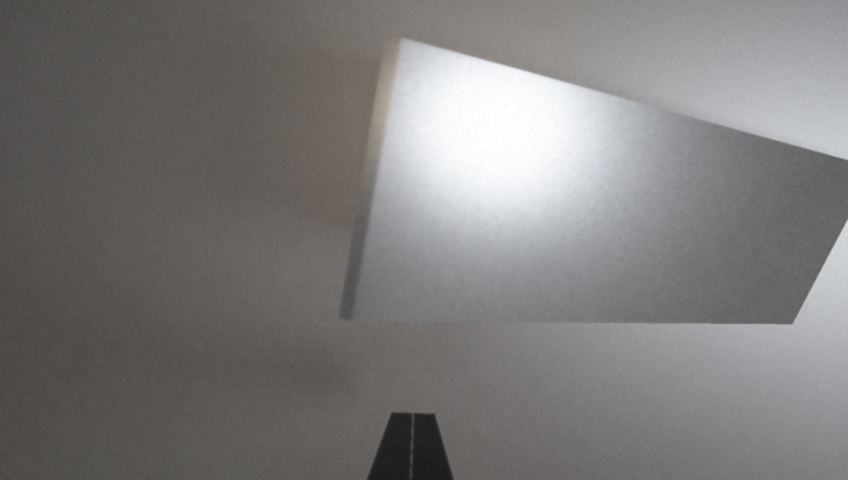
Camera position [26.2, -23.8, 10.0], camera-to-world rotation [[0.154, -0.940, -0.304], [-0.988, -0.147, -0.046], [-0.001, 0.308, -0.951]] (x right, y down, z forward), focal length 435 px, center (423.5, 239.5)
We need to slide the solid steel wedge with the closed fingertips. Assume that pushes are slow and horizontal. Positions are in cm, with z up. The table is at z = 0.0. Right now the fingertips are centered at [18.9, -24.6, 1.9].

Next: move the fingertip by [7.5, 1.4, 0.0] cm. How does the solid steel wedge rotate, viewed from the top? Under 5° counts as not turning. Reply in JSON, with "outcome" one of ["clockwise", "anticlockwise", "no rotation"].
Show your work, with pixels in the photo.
The push goes from [412, 434] to [397, 78].
In the photo, it goes mostly up.
The center of mass is at [565, 202]. Projected to the push's height, it's at [572, 207].
The push's line passes left of the center of mass.
Pushing up, left of the center of mass, turns it clockwise.
Answer: {"outcome": "clockwise"}
